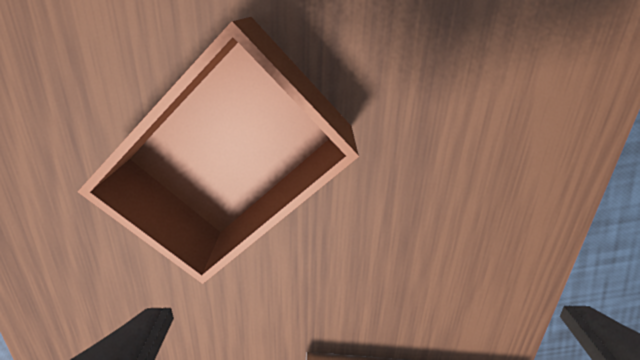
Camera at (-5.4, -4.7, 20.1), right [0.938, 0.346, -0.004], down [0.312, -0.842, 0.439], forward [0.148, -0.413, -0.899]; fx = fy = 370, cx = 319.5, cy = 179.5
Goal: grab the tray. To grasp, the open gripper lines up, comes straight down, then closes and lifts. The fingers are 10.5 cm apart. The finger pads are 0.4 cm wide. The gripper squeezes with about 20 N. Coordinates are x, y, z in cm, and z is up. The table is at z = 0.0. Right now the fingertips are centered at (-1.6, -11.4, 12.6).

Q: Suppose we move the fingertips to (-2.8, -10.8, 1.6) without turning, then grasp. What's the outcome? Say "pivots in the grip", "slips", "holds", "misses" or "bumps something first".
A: holds

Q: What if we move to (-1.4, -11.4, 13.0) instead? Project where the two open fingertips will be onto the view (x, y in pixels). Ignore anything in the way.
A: (175, 325) and (575, 323)

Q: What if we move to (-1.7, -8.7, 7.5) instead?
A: (233, 154) and (521, 151)

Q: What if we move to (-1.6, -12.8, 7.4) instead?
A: (212, 240) and (466, 239)

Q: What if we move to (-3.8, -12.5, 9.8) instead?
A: (135, 254) and (439, 252)

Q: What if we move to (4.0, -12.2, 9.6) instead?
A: (346, 304) and (625, 303)
